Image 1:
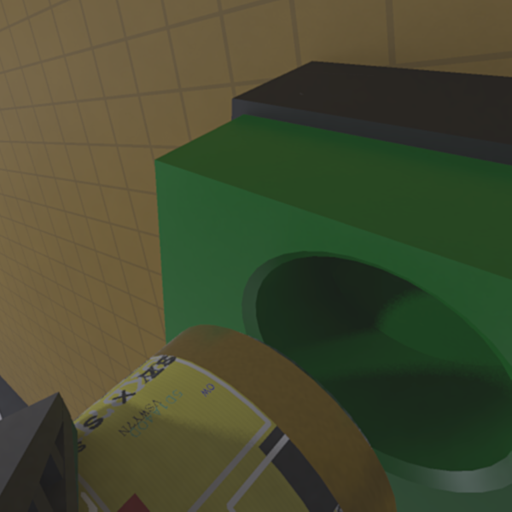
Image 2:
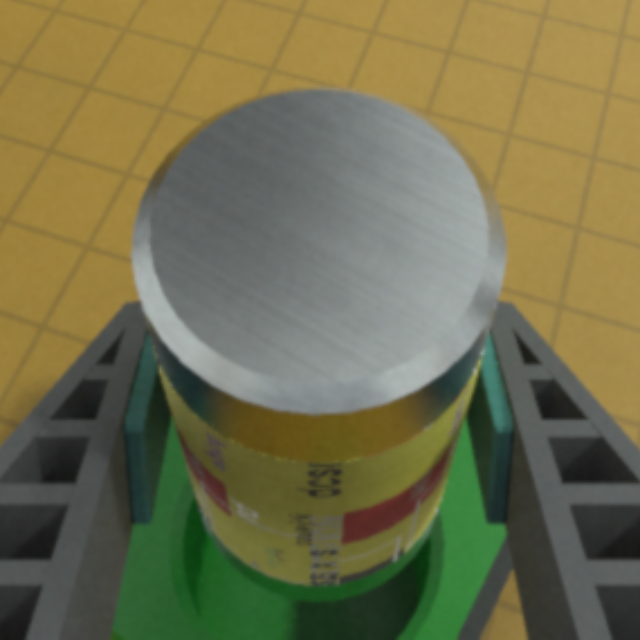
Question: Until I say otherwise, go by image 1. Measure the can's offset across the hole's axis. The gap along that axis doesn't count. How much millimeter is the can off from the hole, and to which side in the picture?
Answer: 4.2 mm to the left
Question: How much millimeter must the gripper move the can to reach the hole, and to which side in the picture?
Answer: 4.2 mm to the right
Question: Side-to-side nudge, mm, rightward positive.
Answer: 4.2 mm
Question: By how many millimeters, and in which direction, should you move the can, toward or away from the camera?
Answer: 1.8 mm toward the camera
